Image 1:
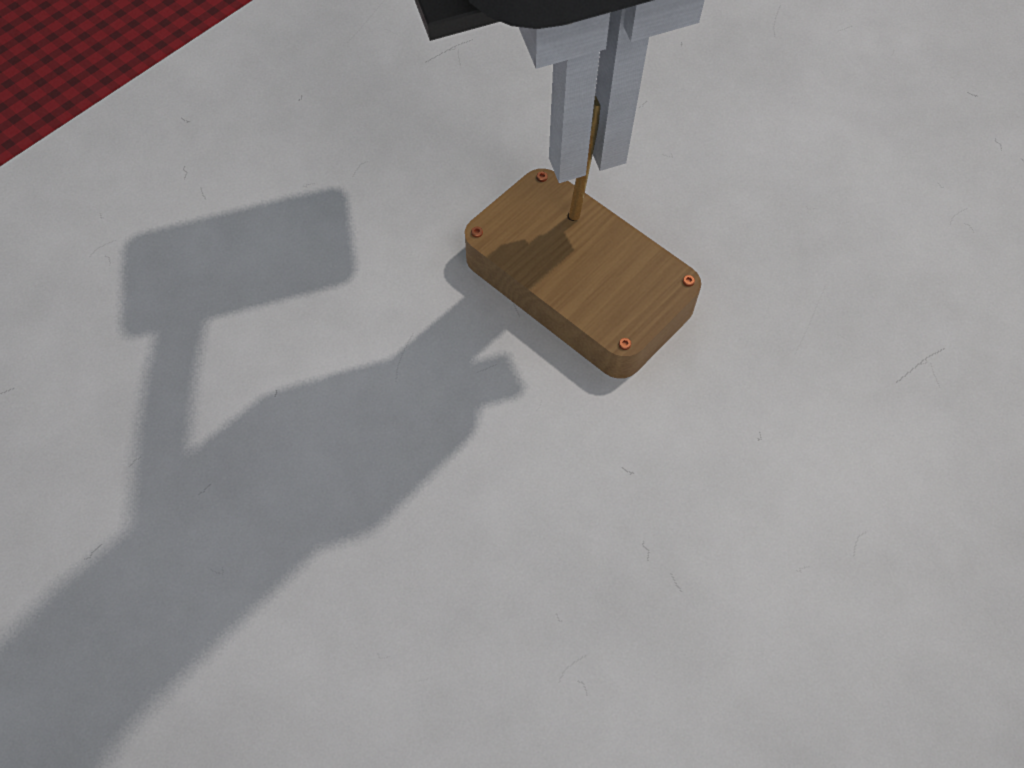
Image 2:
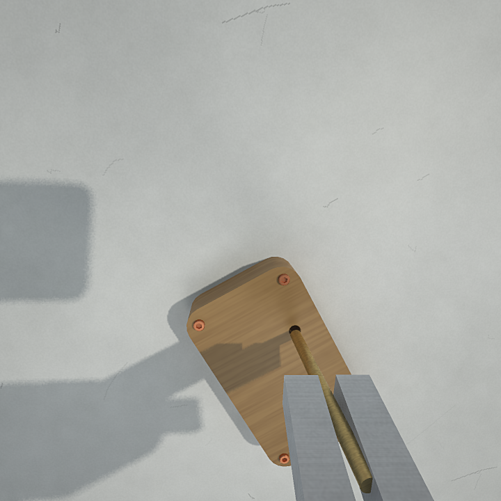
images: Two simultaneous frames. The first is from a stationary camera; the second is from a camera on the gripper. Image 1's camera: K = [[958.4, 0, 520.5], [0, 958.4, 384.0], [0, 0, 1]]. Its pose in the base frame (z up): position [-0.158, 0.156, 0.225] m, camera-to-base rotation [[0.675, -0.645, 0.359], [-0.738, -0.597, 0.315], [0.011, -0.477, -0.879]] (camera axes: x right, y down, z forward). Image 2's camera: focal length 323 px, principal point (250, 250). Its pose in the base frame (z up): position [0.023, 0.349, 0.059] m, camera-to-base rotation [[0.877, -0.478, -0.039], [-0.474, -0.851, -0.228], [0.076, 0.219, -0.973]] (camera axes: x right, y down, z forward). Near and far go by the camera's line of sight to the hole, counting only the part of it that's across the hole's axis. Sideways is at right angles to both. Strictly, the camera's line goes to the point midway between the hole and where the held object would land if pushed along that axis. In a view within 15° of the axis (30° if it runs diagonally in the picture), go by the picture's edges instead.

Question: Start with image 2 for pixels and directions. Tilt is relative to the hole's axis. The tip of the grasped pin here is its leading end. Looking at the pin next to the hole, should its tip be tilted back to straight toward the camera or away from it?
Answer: Its tip should be tilted back away from the camera.
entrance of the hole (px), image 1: (573, 215)
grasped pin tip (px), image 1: (574, 215)
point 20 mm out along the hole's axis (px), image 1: (576, 178)
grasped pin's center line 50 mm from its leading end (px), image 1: (593, 119)
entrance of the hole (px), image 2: (294, 330)
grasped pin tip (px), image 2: (295, 334)
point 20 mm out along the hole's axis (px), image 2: (308, 360)
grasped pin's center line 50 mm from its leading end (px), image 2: (352, 450)
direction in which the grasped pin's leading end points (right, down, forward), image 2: [-0.12, -0.27, 0.96]
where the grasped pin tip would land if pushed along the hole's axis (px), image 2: (294, 333)
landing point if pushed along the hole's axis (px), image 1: (574, 217)

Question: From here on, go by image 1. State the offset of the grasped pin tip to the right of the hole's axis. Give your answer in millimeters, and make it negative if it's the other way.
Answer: 0.4

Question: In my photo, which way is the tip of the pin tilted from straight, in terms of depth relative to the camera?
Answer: Away from the camera
